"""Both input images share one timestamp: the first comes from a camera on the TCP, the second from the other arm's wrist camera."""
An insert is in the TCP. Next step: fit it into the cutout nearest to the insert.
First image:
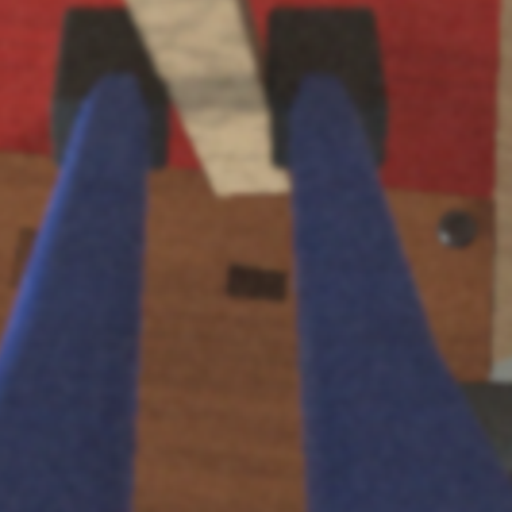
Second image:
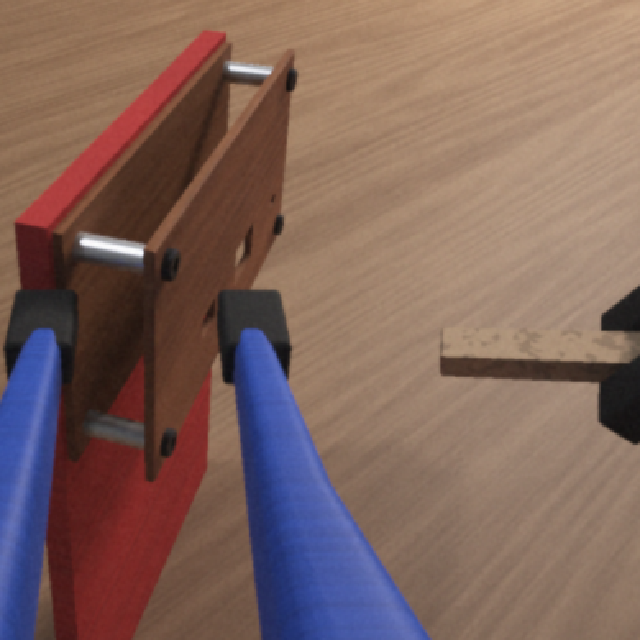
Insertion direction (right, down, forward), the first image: [0.02, 0.49, 0.87]
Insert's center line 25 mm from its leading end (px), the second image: [589, 356]
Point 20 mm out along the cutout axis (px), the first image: [256, 226]
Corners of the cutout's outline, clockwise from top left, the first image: [228, 260], [288, 266], [285, 303], [224, 296]

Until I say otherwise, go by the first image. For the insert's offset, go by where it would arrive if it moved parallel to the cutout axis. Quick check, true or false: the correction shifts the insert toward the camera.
False

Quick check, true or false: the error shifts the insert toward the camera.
True

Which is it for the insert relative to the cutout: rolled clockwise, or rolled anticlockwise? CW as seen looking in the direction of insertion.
Anticlockwise

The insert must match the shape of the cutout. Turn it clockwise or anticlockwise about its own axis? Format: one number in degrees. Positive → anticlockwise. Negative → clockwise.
-7
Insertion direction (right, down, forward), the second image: [-0.94, -0.19, 0.29]
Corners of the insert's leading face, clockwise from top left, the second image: [440, 330], [440, 346], [439, 372], [439, 356]
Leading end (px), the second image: [440, 351]
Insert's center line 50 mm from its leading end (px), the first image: [196, 13]
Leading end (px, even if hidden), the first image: [253, 171]

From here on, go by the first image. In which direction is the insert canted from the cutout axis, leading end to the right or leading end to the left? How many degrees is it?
Right, 5 deg

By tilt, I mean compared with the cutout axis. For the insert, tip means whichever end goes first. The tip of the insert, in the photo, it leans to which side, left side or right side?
right
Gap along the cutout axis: 45 mm
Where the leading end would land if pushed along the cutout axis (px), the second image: [209, 304]
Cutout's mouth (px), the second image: [208, 318]
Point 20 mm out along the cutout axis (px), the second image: [307, 338]
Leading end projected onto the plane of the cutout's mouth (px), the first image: [254, 306]

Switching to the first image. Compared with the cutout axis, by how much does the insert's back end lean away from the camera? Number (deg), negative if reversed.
-9
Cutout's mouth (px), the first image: [256, 281]

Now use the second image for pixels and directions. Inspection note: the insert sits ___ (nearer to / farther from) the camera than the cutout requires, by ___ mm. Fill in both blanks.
Nearer to, 2 mm
